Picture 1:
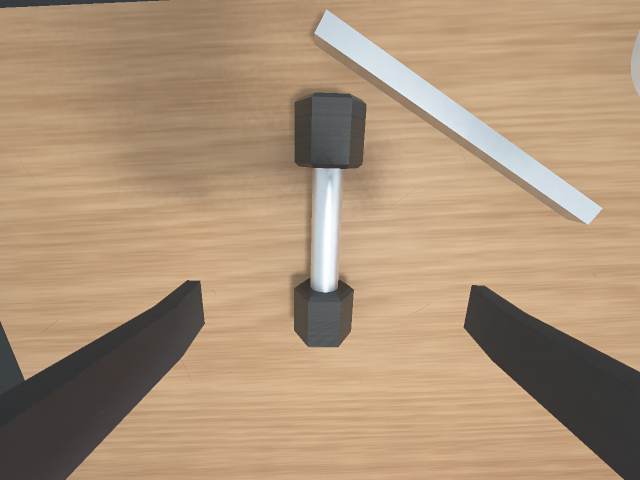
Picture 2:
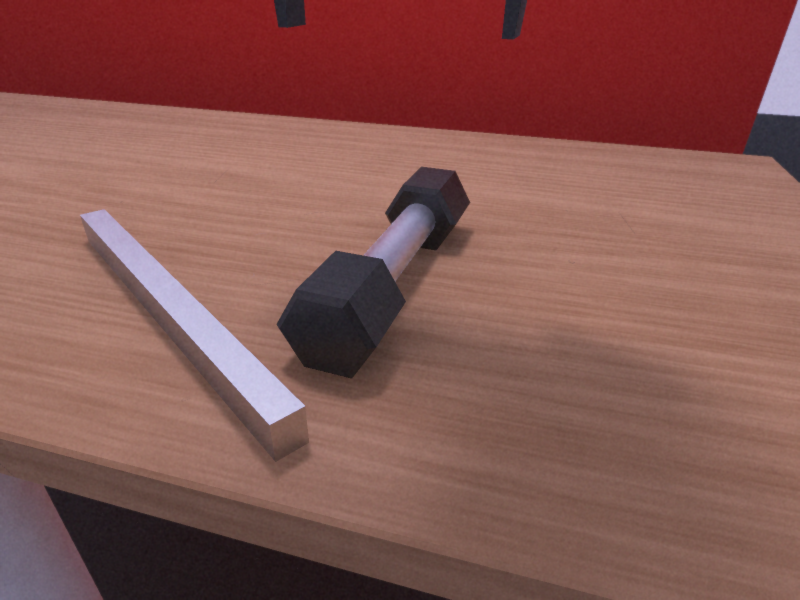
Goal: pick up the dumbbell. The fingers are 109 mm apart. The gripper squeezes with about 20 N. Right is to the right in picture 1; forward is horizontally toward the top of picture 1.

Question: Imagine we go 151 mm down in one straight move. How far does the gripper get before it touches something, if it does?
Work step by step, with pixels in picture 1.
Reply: Path of the gripper's tip: (336, 304) to (325, 222)
Height above the table: 144 mm to -7 mm
After 145 mm, a finger hits the table at (264, 211).
Answer: About 145 mm
